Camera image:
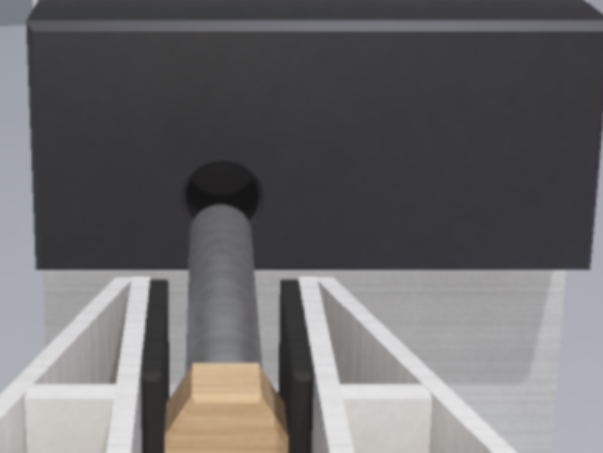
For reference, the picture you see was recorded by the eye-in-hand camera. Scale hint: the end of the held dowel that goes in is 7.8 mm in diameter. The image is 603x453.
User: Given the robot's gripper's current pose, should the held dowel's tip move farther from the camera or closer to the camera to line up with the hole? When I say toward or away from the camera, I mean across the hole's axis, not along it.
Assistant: farther
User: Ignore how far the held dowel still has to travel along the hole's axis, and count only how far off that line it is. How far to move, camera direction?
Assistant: 1.8 mm away from the camera.
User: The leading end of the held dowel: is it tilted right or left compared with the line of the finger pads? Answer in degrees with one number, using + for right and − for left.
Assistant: 0
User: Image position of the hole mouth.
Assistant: (222, 199)
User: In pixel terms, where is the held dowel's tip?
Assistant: (220, 233)
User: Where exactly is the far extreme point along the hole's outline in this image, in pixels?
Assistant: (223, 233)
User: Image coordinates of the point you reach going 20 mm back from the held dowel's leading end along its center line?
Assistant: (222, 325)
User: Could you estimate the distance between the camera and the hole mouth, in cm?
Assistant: 14.8 cm
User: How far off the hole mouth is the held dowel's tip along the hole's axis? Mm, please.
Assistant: 12.6 mm
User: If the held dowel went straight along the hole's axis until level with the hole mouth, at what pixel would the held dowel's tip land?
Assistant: (219, 187)
